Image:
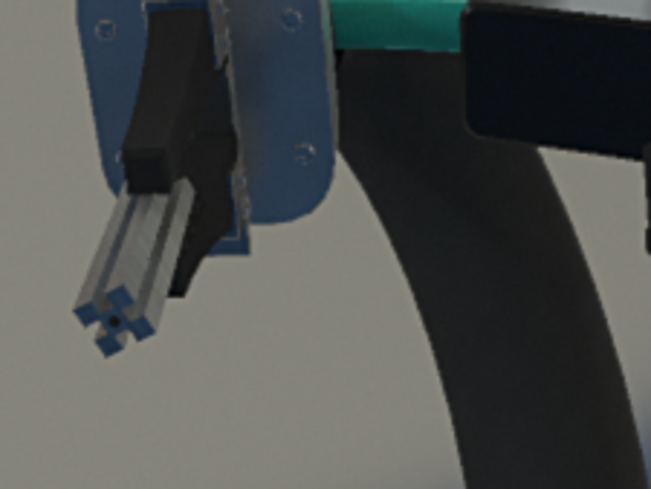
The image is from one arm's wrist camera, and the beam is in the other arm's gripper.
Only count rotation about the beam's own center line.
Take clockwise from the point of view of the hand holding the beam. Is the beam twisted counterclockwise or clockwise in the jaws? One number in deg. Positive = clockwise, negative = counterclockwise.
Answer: 26
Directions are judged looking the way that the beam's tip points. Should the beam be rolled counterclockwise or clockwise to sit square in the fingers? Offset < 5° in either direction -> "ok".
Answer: Counterclockwise
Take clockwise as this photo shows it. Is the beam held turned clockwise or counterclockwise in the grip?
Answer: Counterclockwise
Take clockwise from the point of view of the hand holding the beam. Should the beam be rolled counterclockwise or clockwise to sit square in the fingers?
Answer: Counterclockwise
